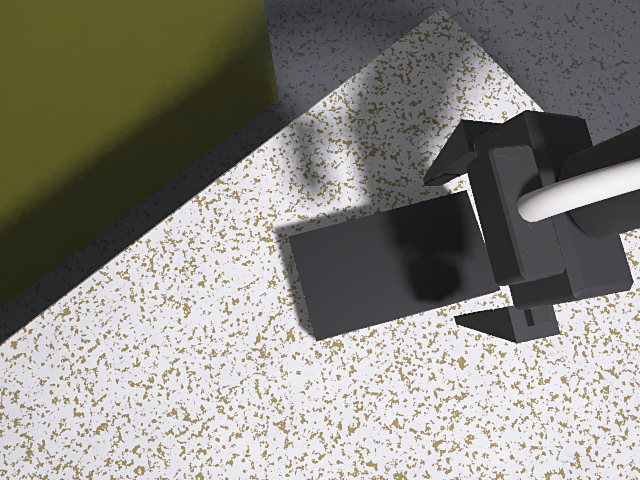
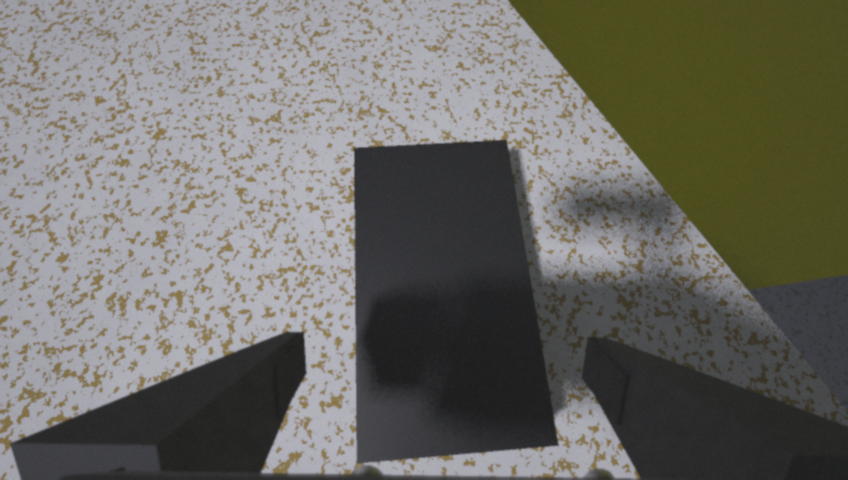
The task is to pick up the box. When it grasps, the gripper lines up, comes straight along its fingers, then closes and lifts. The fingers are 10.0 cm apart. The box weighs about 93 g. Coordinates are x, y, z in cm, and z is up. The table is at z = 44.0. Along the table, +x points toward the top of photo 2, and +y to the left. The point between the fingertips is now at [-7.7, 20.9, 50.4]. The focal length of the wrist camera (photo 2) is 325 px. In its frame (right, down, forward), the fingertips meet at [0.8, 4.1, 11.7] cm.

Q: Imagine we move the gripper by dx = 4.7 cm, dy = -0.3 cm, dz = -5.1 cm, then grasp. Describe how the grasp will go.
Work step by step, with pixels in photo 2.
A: Open fingertips: [350, 259] and [532, 263]
Their height above the table: 1.3 cm
Way in: clear.
The fingers overlap it by 2.1 cm from their tips.
Width at the pads: 8.9 cm
Once gripped, the pads press on it about 5° from head-on.
Weight: about 93 g
Center of mass: [441, 282]
The pads can hold that.
Answer: It's held firmly, and lifts cleanly.

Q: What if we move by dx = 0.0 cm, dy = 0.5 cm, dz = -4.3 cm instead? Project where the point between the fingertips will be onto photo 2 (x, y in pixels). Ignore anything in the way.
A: [429, 351]

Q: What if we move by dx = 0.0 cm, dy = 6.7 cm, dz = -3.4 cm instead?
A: [291, 352]

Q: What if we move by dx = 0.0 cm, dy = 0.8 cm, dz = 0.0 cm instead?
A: [423, 355]

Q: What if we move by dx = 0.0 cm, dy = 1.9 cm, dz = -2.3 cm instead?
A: [395, 352]

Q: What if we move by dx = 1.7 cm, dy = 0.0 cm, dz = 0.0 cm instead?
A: [444, 306]

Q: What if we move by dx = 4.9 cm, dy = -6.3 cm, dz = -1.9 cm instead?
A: [575, 240]

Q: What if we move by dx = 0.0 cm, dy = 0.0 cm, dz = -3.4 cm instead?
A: [439, 352]

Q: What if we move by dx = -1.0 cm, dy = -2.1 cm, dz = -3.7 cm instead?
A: [485, 375]
